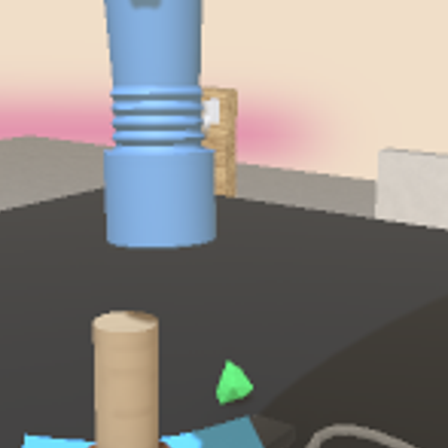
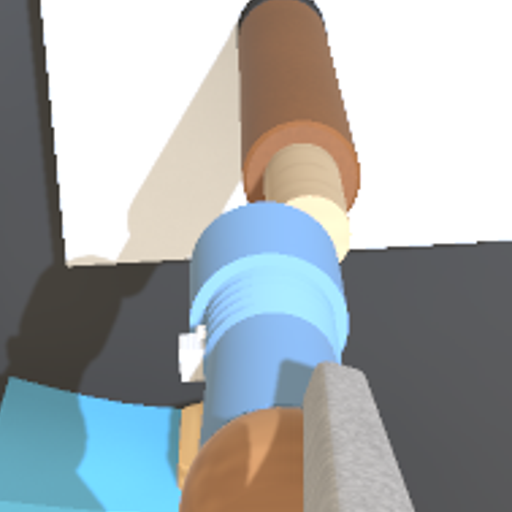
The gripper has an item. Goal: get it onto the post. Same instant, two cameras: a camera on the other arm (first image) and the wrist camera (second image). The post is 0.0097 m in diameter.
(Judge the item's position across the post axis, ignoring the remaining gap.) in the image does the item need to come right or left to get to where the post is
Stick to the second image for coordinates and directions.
right
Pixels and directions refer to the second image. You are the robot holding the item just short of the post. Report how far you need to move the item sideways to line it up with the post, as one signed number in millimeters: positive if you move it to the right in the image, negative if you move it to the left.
+5.4 mm
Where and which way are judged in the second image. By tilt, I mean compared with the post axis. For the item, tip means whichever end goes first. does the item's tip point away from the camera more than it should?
no
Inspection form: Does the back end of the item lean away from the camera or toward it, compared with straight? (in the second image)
The back end leans 6° away from the camera.
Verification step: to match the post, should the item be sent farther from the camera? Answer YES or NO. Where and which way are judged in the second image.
YES
